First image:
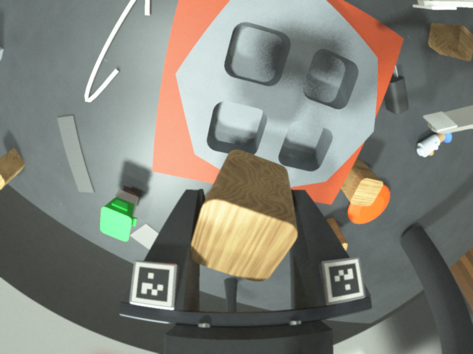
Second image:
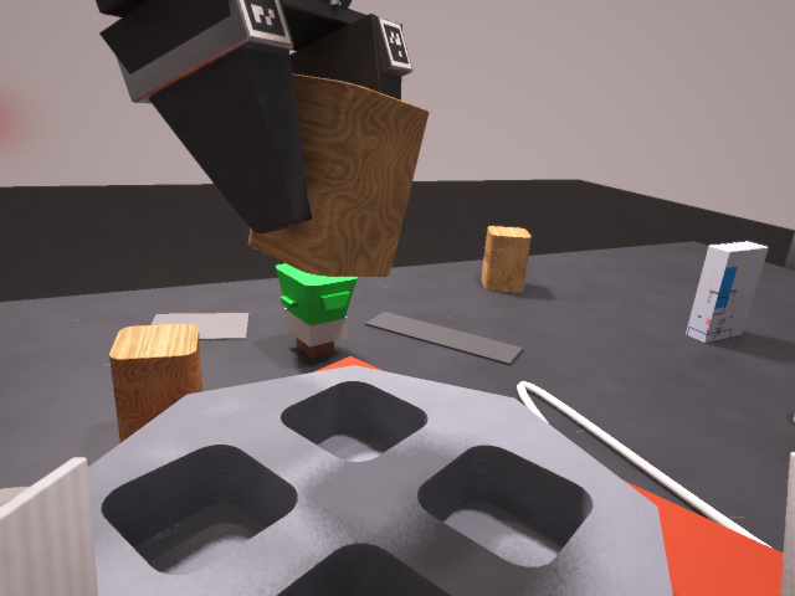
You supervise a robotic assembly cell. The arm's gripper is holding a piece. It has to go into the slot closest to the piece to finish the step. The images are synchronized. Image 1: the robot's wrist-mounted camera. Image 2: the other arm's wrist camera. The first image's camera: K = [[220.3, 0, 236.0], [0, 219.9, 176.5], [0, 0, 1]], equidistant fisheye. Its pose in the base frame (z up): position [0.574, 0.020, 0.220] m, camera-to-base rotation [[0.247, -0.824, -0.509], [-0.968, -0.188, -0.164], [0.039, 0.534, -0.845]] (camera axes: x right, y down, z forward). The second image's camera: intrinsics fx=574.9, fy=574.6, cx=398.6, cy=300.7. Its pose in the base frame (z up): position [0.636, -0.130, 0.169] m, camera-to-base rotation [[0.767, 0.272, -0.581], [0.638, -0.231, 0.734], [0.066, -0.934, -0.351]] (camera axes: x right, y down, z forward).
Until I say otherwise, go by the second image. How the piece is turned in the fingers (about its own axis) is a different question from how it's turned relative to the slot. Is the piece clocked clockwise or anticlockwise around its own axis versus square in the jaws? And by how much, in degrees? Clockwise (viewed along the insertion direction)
18° clockwise

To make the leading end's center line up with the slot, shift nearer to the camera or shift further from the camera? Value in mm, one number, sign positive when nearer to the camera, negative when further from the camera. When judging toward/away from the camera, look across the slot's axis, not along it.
1

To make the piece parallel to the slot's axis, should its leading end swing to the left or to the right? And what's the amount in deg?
10° right

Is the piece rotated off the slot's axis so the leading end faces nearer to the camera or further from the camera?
nearer
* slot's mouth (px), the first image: [236, 130]
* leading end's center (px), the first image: [250, 184]
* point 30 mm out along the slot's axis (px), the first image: [238, 146]
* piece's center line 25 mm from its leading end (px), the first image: [246, 208]
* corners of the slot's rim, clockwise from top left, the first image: [215, 98], [270, 111], [254, 159], [204, 148]
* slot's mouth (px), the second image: [355, 416]
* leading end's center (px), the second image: [319, 259]
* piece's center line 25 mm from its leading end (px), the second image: [336, 181]
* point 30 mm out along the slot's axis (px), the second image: [358, 339]
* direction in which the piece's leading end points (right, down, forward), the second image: [-0.24, 0.94, 0.24]
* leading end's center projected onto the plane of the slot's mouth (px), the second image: [316, 414]
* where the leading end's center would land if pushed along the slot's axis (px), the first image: [243, 144]

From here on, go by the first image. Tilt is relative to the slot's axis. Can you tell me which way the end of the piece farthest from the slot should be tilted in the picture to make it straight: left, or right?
Right

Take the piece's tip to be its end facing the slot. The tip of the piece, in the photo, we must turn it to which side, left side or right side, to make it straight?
left
